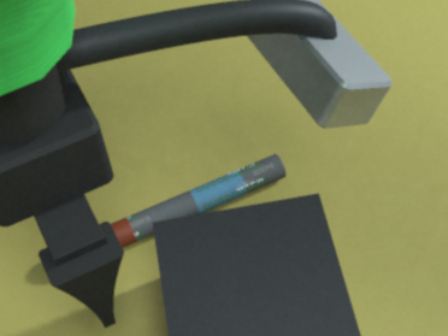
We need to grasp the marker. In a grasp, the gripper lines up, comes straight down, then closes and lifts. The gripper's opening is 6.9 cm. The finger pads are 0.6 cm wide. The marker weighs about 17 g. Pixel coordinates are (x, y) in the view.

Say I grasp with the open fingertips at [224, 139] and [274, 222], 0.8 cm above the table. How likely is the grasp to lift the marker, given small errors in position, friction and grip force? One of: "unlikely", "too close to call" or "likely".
too close to call
